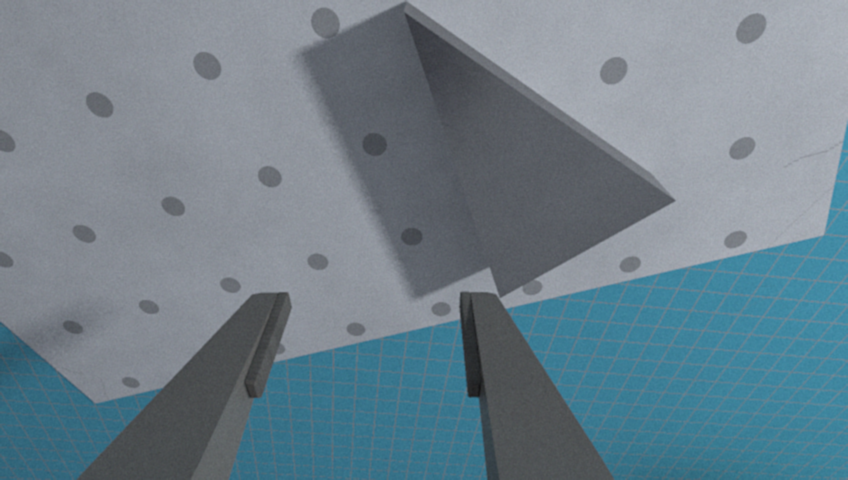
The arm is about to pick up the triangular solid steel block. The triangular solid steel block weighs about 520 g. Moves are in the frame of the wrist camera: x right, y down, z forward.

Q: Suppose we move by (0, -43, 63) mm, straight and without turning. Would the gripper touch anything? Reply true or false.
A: true

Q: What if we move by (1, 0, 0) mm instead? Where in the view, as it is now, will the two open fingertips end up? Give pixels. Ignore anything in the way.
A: (297, 298) and (466, 298)

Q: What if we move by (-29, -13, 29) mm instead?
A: (214, 236) and (343, 236)

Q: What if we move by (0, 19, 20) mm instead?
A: (314, 362) and (453, 362)

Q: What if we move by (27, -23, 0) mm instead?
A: (423, 188) and (591, 187)

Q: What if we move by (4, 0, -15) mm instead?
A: (287, 310) and (487, 309)

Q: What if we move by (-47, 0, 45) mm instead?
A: (178, 280) and (292, 279)

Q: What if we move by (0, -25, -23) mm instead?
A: (249, 158) and (470, 157)
